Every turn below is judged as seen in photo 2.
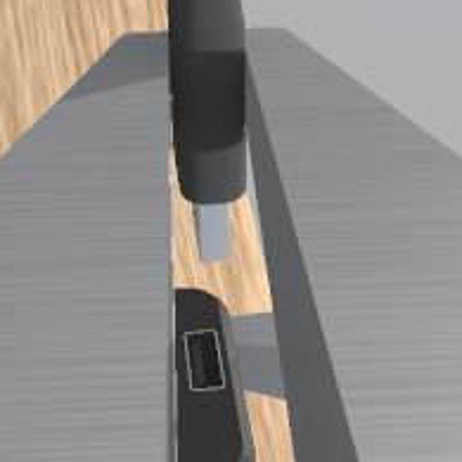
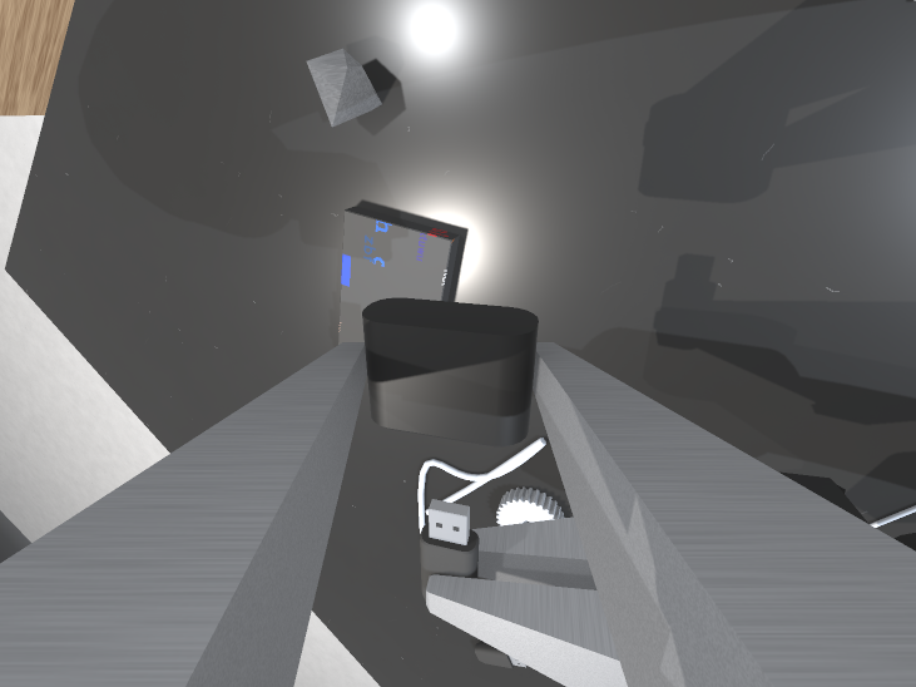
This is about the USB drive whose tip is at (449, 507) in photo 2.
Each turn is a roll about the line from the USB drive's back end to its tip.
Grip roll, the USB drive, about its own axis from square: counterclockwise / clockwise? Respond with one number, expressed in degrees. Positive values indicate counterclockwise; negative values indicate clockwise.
-4
